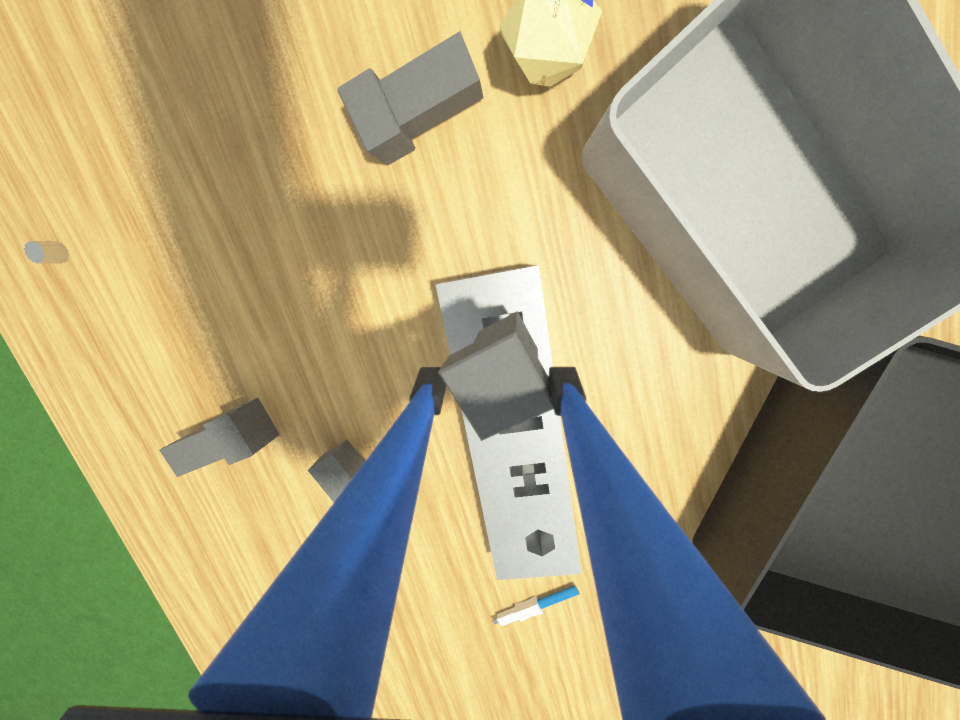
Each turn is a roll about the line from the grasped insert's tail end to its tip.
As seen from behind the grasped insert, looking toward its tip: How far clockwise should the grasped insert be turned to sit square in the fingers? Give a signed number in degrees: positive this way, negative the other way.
29

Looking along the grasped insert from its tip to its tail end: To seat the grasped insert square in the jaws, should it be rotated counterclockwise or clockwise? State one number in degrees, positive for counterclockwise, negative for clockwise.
29
